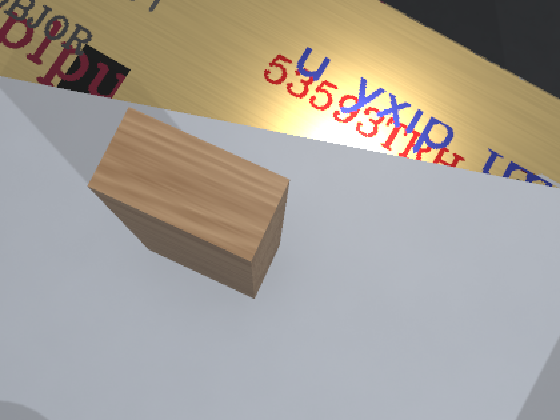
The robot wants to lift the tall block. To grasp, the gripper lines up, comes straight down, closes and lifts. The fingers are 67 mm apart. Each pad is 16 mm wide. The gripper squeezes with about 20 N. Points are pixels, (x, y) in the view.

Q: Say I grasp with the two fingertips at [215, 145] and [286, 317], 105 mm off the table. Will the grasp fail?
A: Yes.
